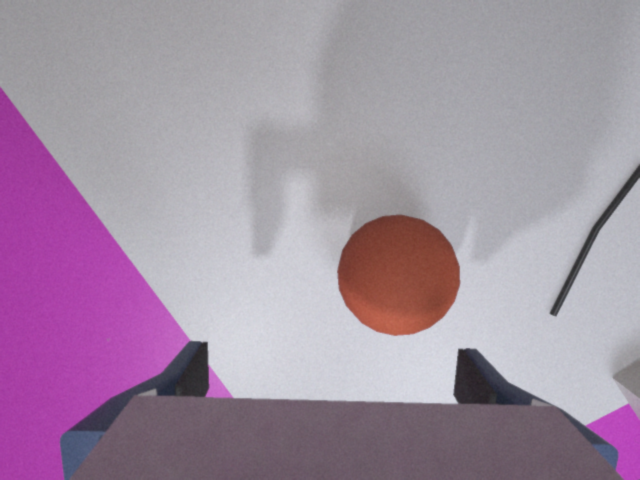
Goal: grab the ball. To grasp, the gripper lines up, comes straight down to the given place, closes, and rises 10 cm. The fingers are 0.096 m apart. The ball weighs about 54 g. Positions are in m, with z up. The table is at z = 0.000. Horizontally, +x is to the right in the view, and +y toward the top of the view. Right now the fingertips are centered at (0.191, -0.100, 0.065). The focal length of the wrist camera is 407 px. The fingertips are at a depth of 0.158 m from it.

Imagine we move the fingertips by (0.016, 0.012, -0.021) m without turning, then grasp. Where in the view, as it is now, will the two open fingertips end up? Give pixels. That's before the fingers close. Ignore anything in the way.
(258, 315) and (479, 322)

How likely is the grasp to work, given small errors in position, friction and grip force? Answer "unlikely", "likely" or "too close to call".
unlikely

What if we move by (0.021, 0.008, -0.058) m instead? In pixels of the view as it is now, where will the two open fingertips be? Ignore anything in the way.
(278, 296) and (461, 301)

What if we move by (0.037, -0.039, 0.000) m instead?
(305, 453) and (539, 459)

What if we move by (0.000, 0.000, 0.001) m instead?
(208, 365) and (455, 372)

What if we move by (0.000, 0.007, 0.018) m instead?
(193, 372) and (473, 379)
